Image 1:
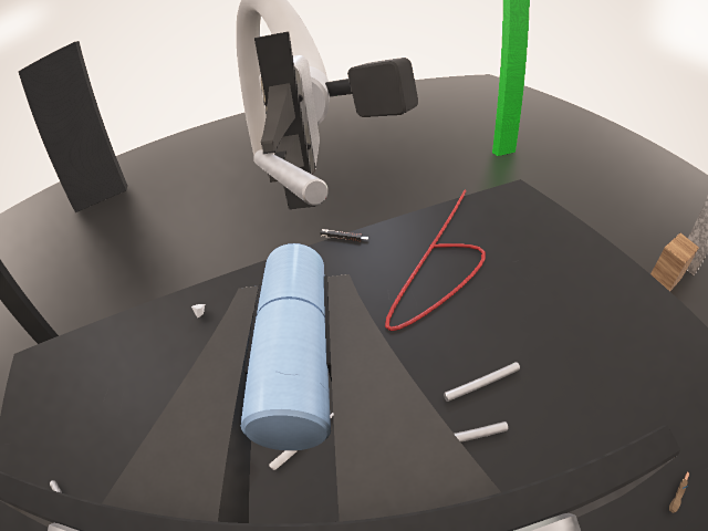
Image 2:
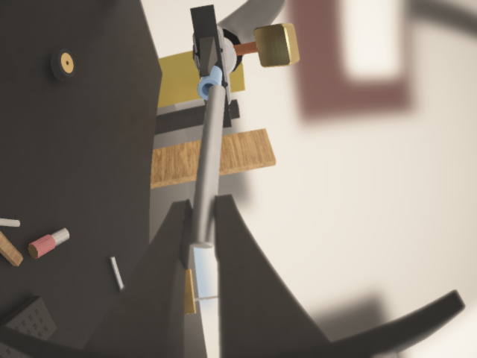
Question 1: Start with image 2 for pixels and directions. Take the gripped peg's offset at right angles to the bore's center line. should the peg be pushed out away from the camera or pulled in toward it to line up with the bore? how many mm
pushed out away from the camera, 9.1 mm

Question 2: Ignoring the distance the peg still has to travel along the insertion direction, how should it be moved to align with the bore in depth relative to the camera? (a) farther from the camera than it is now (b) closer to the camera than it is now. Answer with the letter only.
a

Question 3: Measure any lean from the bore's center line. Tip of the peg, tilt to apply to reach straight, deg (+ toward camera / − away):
-23°

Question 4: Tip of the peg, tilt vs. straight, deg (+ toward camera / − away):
23°

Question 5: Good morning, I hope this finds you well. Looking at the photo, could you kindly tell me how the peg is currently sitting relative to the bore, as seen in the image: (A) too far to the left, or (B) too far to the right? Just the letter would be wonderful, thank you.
B

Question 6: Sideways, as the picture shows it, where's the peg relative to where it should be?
Too far right
